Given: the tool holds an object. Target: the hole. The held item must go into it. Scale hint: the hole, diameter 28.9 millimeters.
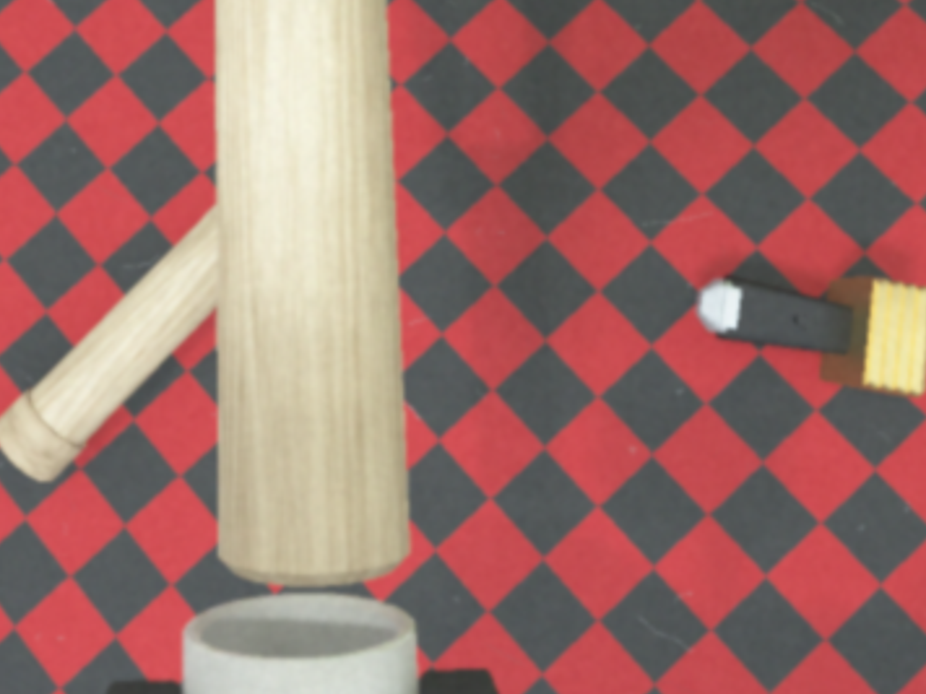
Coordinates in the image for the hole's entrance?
(299, 623)

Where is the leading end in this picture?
(314, 564)

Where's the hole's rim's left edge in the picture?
(201, 626)

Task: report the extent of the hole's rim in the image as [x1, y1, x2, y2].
[200, 597, 397, 655]

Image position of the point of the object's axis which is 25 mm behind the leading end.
(310, 391)

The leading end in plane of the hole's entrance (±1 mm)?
no

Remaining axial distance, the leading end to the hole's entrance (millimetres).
8.0 mm

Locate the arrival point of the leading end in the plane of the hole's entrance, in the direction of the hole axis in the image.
(316, 622)
